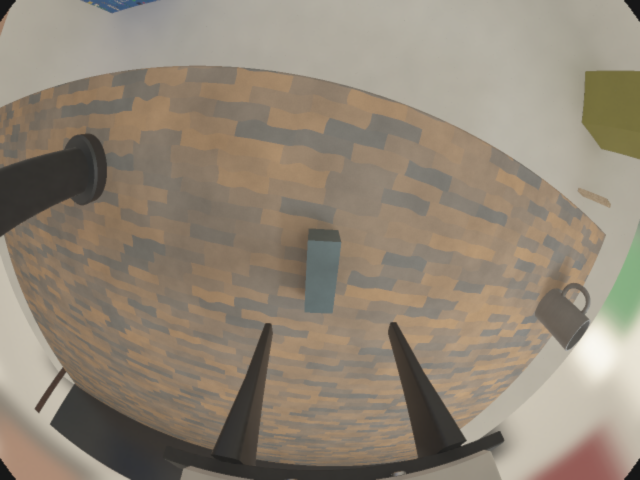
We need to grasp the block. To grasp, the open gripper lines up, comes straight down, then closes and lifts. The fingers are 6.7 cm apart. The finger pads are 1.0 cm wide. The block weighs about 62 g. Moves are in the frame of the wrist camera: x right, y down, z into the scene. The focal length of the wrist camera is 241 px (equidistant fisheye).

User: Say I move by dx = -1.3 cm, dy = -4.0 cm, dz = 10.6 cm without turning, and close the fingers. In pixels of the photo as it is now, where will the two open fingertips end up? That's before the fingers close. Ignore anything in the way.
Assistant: (279, 249) and (347, 250)

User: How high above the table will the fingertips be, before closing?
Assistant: 0.8 cm

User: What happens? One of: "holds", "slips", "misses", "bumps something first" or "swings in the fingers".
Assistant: holds

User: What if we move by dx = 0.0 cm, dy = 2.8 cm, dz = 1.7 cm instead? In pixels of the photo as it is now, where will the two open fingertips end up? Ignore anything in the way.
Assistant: (279, 357) and (379, 356)

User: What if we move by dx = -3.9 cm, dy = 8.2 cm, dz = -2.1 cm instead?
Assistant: (218, 442) and (321, 452)

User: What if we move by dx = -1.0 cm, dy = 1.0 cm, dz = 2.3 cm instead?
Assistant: (264, 329) and (364, 330)

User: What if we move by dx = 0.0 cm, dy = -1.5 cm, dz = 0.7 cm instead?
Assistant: (273, 300) and (387, 300)
